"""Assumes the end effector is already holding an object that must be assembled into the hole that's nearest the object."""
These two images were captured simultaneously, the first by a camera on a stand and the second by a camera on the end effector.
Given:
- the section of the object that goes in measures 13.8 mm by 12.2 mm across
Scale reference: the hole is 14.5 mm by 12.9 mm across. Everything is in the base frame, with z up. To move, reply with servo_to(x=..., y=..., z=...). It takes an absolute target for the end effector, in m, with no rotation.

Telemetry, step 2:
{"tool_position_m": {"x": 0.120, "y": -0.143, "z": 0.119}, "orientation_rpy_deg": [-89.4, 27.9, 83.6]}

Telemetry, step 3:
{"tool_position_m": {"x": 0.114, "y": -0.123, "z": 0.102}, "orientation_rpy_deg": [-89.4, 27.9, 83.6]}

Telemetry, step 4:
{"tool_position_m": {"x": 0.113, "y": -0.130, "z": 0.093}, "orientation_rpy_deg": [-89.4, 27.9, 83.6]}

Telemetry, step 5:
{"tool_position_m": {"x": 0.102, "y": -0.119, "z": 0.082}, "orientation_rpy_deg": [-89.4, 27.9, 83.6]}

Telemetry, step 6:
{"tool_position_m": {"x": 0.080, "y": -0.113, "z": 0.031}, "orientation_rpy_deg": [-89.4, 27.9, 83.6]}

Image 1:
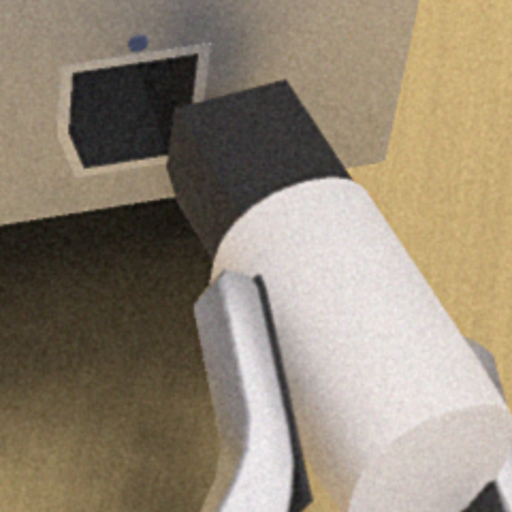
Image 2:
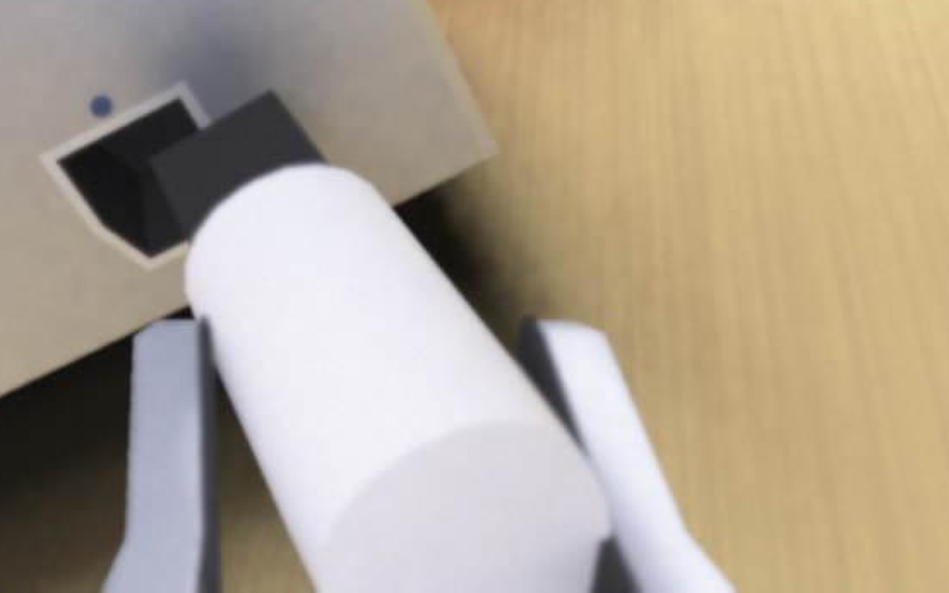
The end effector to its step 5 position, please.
servo_to(x=0.102, y=-0.119, z=0.082)

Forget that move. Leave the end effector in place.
servo_to(x=0.080, y=-0.113, z=0.031)
